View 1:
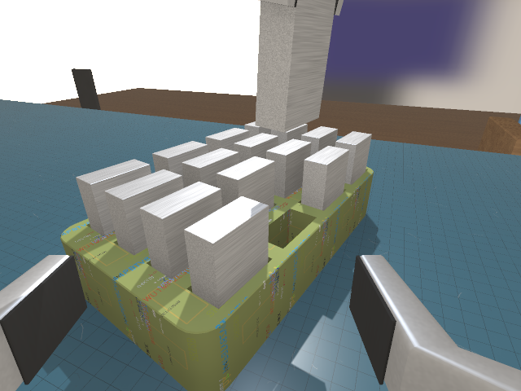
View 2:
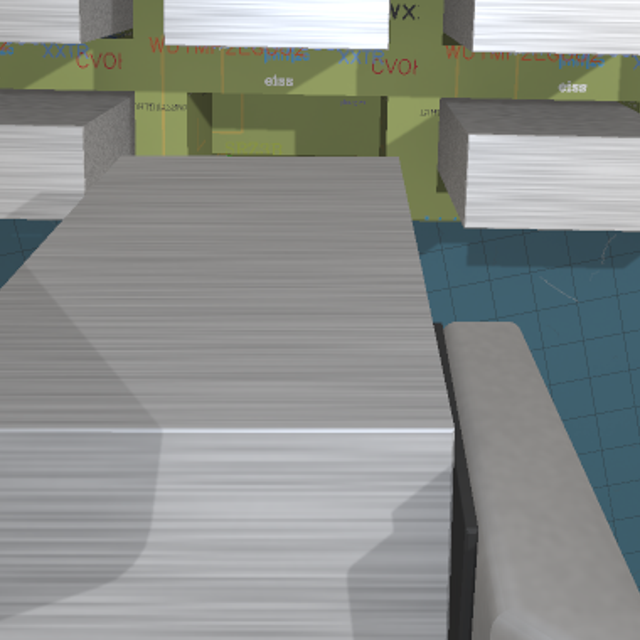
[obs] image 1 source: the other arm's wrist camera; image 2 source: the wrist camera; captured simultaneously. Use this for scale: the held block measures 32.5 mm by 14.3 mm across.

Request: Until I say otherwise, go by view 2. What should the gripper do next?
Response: Tilt the held block's back end 3° up in the image, pivoting on its tip. Move the held block 2 mm down in the image. Then push it straight in.
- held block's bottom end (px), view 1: (289, 121)
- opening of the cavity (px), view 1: (287, 226)
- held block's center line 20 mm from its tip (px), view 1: (293, 74)
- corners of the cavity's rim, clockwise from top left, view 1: (254, 236), (290, 208), (316, 217), (283, 248)
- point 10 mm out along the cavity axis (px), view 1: (287, 210)
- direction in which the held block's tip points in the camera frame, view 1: [-0.05, 0.87, 0.48]
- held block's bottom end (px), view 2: (261, 214)
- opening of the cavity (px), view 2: (286, 142)
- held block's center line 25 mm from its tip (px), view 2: (236, 300)
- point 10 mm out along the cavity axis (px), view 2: (283, 153)
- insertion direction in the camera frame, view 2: [0.00, -0.18, 0.98]
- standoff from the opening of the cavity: 55 mm
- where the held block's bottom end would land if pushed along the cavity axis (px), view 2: (288, 131)
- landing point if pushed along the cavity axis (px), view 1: (284, 225)
